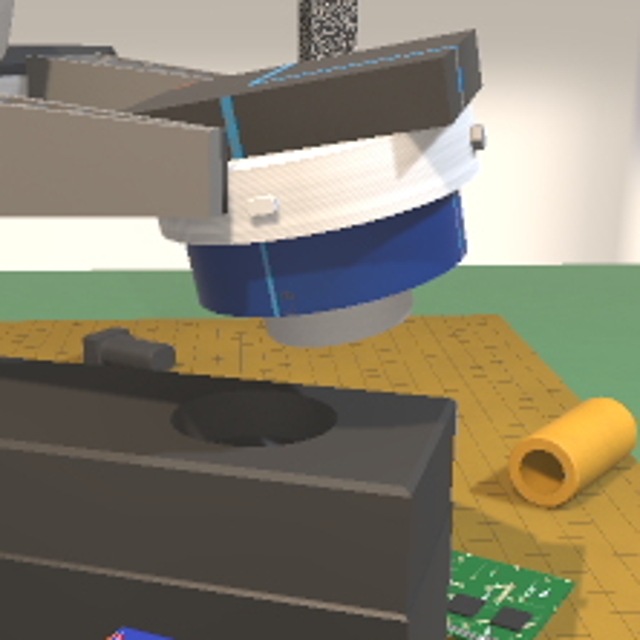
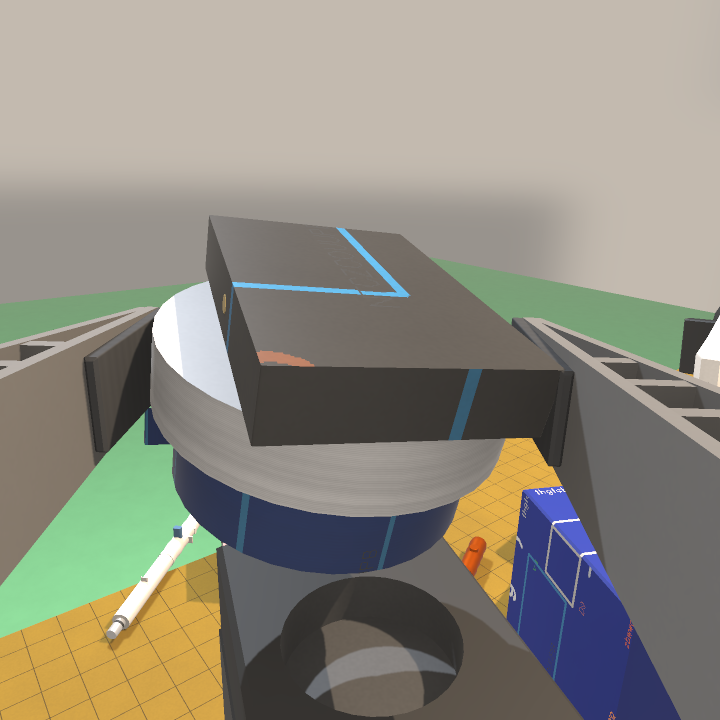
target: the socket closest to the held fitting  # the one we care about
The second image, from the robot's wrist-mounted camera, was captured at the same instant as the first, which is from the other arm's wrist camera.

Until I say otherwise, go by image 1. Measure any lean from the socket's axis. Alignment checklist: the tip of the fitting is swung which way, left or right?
right

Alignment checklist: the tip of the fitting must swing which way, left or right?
left

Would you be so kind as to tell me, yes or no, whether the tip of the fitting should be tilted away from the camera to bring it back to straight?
No

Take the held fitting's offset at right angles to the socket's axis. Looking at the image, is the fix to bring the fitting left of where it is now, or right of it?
The fix is to bring it left.

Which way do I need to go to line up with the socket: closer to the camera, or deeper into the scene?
Closer to the camera.

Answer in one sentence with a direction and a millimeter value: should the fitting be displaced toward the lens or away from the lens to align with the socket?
It should be displaced 2.9 mm toward the lens.
